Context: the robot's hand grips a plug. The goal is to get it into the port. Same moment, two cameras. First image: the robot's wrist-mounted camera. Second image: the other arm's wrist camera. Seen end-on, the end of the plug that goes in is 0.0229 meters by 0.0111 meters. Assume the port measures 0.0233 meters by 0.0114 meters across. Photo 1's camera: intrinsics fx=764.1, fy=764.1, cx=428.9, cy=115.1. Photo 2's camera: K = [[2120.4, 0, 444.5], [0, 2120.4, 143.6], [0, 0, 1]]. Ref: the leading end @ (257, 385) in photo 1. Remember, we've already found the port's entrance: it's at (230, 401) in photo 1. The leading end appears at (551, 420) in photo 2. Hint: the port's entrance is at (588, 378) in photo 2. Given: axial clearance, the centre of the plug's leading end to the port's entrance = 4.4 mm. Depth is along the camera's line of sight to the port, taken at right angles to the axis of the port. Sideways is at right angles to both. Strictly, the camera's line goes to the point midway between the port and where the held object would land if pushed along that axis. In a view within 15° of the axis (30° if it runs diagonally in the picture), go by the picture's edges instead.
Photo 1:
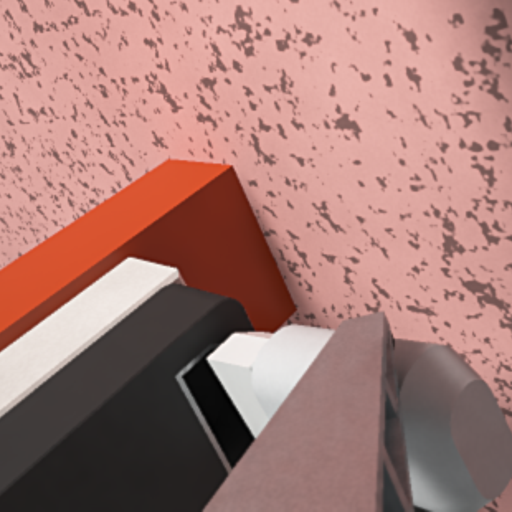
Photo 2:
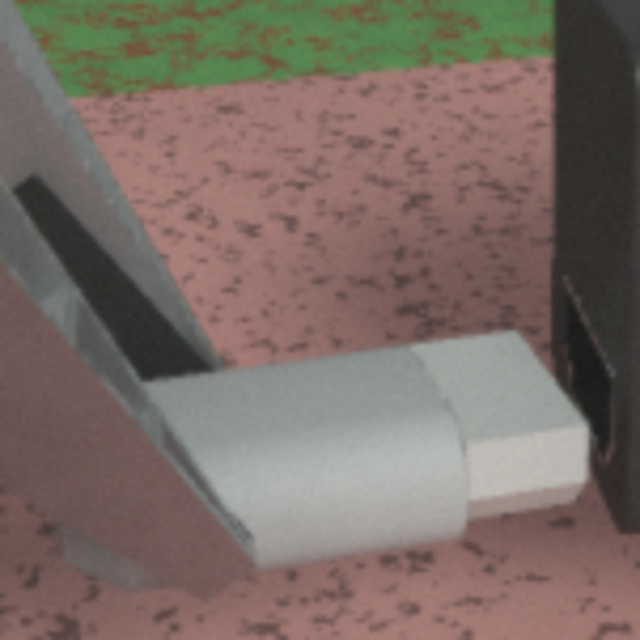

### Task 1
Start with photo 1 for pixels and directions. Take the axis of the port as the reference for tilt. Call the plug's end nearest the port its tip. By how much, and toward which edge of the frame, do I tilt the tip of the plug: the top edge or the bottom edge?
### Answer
4° toward the top edge

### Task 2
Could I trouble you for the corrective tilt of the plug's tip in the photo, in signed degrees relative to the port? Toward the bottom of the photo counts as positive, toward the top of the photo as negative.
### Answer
-4°

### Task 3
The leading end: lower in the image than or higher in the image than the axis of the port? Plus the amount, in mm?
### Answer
Higher, 4.1 mm

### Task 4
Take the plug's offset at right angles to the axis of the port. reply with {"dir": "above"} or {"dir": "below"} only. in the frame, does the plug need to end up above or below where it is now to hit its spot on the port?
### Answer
{"dir": "below"}

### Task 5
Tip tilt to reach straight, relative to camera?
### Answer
7° toward the camera.
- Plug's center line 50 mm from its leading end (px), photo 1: (464, 434)
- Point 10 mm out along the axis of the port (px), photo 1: (265, 415)
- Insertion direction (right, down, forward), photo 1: [-0.79, -0.02, 0.62]
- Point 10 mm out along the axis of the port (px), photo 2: (498, 386)
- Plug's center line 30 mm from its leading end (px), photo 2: (281, 462)
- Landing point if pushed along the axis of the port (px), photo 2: (591, 417)
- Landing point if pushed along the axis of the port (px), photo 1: (242, 380)

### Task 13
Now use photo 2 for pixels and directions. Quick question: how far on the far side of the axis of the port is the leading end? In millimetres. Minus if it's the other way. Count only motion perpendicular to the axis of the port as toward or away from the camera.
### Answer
0.7

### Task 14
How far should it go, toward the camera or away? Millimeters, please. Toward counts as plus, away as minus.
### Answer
+0.7 mm
